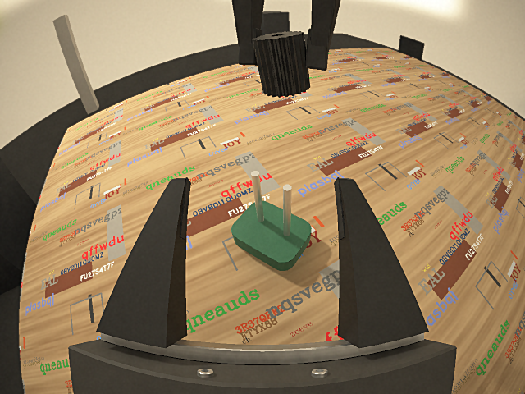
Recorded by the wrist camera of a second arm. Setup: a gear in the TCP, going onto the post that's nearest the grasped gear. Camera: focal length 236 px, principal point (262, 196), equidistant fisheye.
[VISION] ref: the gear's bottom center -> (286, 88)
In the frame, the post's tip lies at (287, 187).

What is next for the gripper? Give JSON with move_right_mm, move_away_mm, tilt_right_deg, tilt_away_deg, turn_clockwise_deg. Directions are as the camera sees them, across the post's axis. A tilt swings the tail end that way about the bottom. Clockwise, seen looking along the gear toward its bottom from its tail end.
{"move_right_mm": -0.1, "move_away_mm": 0.0, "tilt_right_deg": 7, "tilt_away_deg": -2, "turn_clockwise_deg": 0}
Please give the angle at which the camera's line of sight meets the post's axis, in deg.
45°
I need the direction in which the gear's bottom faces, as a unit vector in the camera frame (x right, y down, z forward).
[0.18, 0.69, 0.70]
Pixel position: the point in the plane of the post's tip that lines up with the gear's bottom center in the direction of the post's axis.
(287, 187)
